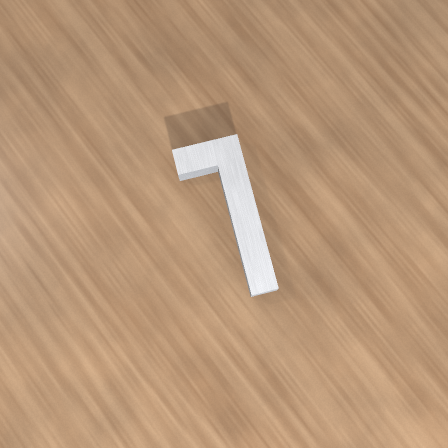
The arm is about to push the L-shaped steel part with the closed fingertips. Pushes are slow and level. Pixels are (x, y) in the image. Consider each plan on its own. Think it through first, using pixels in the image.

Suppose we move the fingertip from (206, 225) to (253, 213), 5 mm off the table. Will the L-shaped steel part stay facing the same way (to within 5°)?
Center of mass: (233, 203)
Looking along the push, its line passes 9 mm right of the center of mass.
Pushing on the right turns it counterclockwise.
Answer: No.

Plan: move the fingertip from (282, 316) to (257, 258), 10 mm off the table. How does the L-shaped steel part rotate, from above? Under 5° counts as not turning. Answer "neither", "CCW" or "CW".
Center of mass: (233, 203)
The line of the push goes through the center of mass.
That leaves almost no lever to turn it.
Answer: neither

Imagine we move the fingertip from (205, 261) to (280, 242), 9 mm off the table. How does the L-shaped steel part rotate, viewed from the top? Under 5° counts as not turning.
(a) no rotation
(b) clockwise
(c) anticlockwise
Center of mass: (233, 203)
Looking along the push, its line passes 32 mm right of the center of mass.
Pushing on the right turns it counterclockwise.
Answer: c
